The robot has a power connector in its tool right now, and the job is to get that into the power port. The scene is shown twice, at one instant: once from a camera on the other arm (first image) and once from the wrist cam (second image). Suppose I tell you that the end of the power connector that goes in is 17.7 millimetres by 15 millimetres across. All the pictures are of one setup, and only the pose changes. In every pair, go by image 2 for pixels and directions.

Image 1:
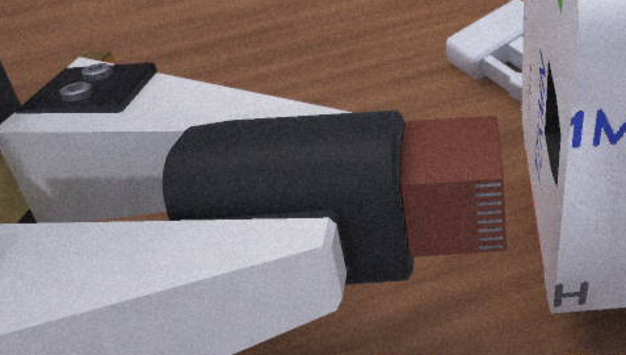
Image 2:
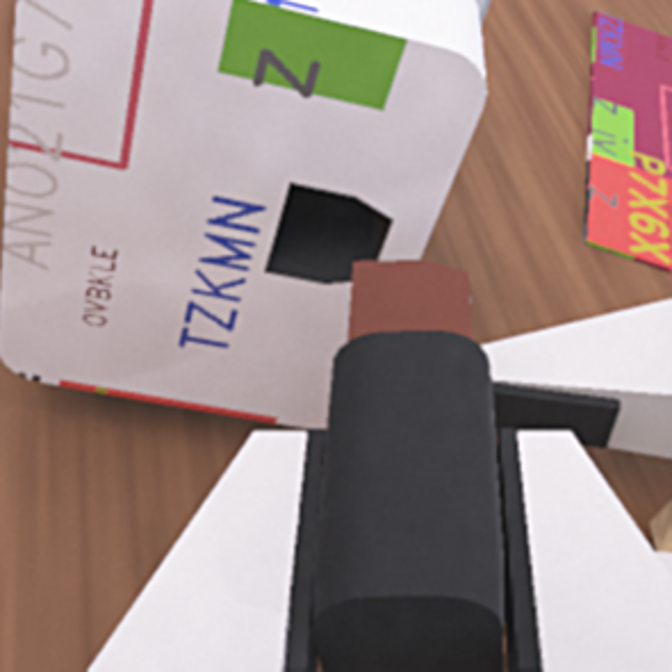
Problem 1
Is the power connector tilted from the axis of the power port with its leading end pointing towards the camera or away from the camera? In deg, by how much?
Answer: 0.2° away
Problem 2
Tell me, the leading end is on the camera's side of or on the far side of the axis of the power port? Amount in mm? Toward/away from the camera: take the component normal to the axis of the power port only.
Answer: 2.2 mm to the far side
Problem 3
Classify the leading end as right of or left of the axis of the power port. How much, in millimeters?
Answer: 12.1 mm right
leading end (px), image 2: (414,305)
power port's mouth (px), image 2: (329,240)
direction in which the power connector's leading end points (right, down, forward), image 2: [0.01, -0.61, 0.79]

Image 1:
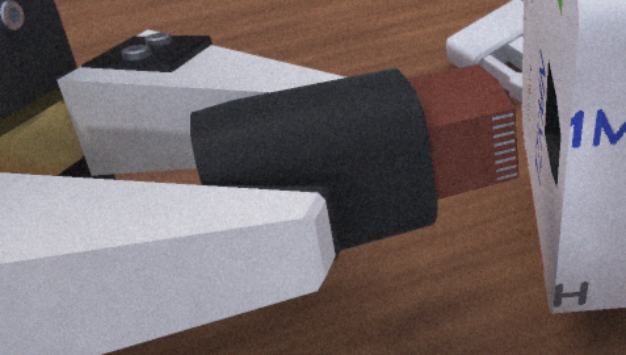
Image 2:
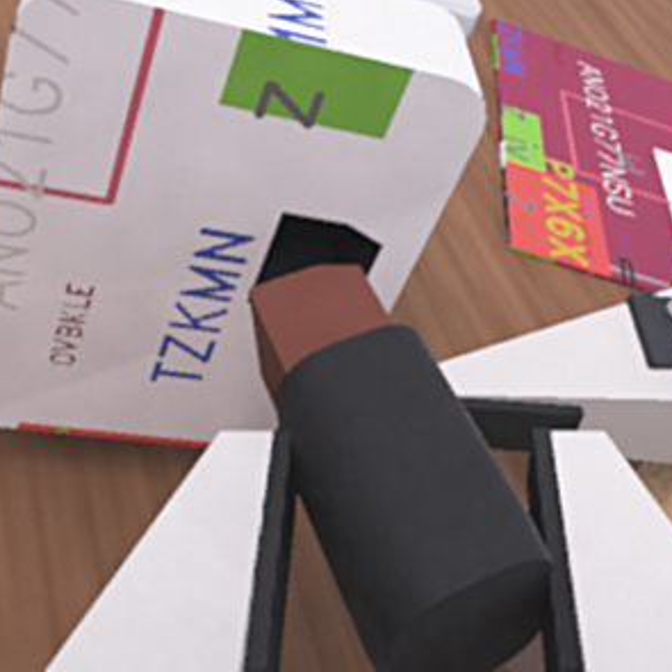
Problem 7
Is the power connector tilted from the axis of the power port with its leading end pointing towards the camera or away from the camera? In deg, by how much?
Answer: 1.2° towards
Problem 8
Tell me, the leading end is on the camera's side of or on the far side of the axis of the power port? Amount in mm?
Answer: 0.4 mm to the camera's side
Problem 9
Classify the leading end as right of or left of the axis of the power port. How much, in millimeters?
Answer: 1.7 mm left
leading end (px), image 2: (307,313)
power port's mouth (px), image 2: (317,267)
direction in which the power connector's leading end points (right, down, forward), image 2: [-0.43, -0.58, 0.69]

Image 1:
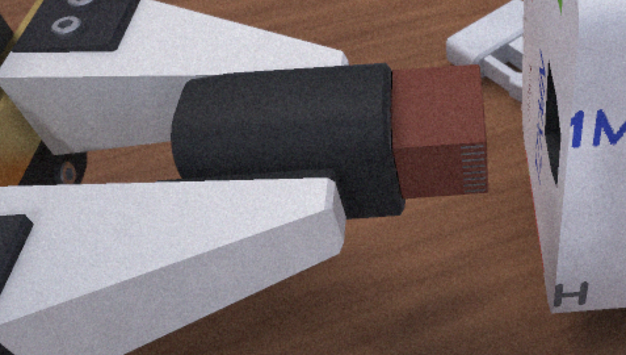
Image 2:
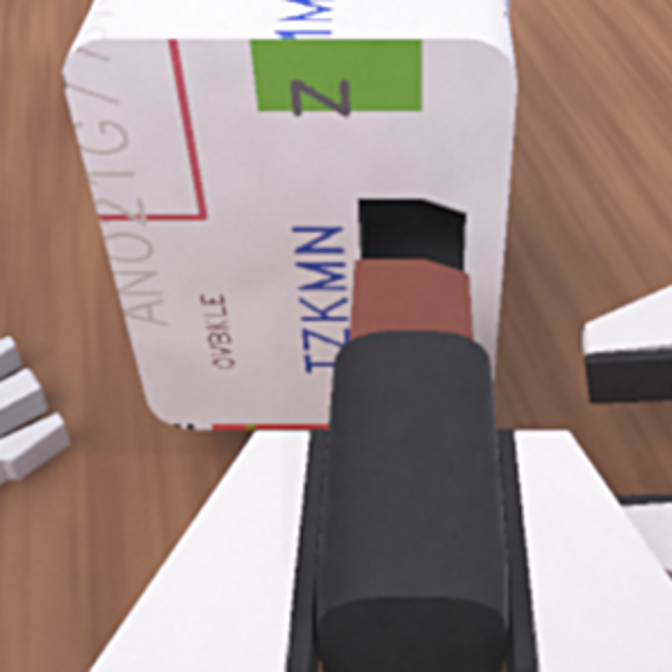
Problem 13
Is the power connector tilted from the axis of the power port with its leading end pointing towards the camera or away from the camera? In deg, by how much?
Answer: 0.0°
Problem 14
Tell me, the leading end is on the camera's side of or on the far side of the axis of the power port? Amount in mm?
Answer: 0.0 mm
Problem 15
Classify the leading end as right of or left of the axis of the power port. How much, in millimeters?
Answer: 0.0 mm
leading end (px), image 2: (412,304)
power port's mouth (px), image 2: (412,245)
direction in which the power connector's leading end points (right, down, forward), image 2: [0.00, -0.61, 0.79]

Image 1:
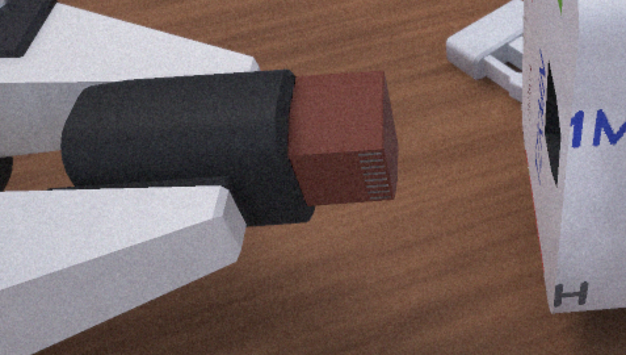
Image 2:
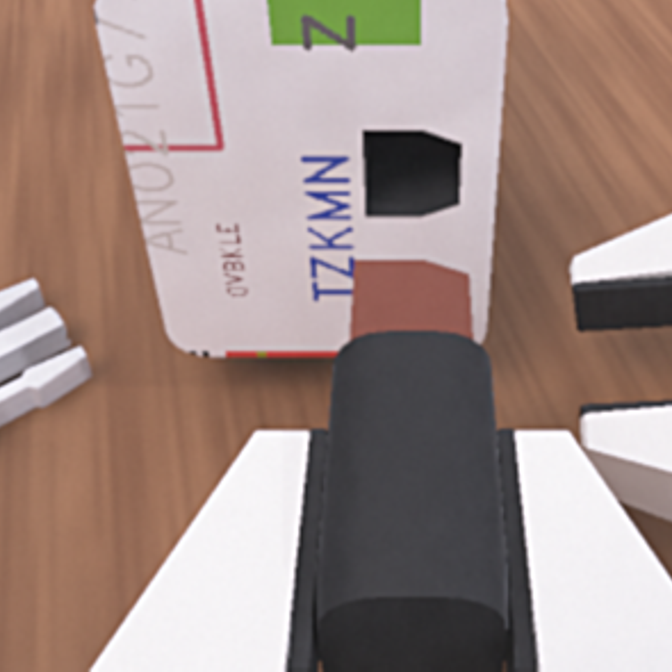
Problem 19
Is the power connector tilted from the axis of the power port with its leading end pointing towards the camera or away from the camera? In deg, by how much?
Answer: 0.0°
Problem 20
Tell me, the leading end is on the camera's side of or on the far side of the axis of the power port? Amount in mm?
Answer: 0.0 mm
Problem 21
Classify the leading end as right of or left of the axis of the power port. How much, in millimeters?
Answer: 0.0 mm
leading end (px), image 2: (412,304)
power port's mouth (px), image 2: (412,174)
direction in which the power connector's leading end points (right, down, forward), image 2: [0.00, -0.61, 0.79]

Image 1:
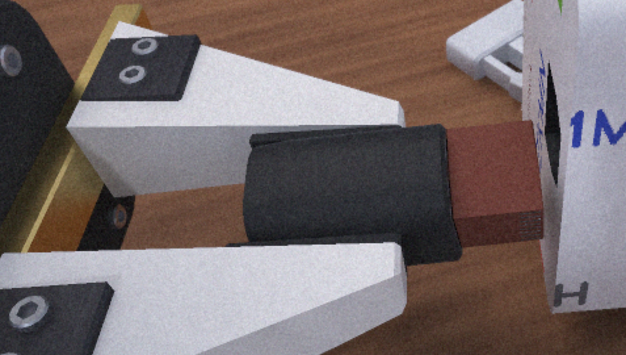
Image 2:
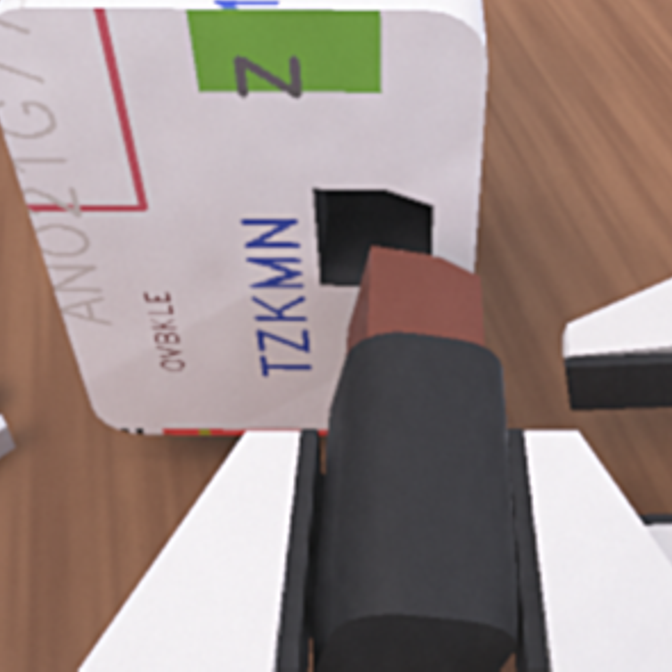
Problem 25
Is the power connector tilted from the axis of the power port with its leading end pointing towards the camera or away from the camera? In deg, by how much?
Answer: 3.5° towards
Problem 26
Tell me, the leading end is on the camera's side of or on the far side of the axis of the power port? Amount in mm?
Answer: 7.7 mm to the far side
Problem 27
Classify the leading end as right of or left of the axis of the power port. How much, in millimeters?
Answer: 5.4 mm right
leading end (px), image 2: (414,296)
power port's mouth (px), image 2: (374,239)
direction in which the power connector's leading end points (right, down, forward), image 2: [0.01, -0.67, 0.74]

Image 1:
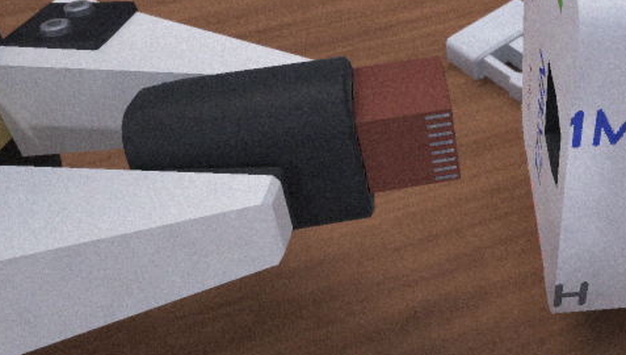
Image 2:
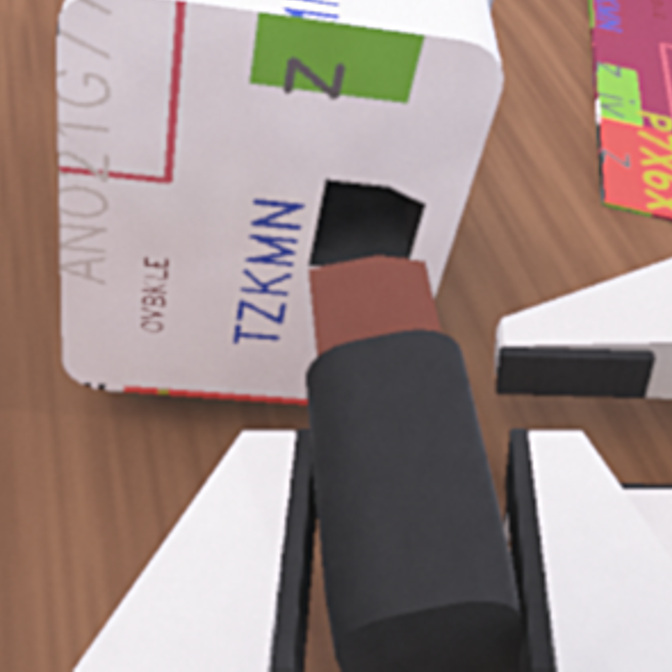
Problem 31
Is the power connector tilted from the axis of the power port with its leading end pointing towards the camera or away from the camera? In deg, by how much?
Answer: 1.9° towards
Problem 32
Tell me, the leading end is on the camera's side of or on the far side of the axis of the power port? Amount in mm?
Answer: 3.1 mm to the camera's side
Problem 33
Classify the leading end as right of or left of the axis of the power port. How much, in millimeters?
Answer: 0.7 mm right
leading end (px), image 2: (374,300)
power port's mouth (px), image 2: (367,229)
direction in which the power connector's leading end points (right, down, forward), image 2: [-0.16, -0.64, 0.75]
